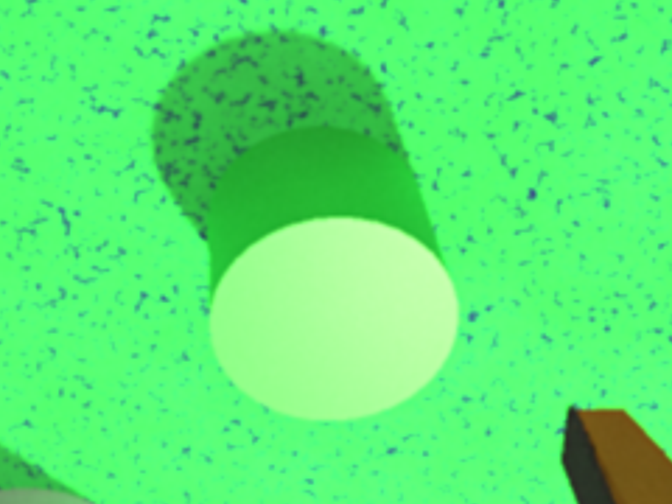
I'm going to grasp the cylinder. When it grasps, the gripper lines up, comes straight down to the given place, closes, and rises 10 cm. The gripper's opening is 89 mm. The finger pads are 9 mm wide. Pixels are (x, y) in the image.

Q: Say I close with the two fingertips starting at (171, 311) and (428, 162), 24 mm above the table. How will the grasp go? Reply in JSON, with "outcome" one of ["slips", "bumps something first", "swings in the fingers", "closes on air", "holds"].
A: {"outcome": "holds"}
